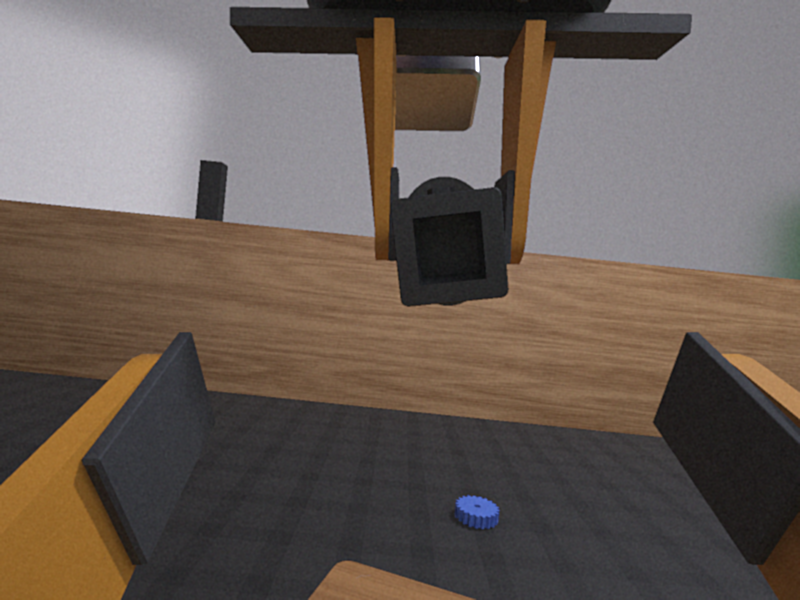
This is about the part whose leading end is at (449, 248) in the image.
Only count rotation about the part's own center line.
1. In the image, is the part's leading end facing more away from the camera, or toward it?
Toward
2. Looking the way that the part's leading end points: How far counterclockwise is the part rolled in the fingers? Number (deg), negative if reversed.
-8
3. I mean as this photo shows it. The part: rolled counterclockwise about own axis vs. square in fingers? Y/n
Yes
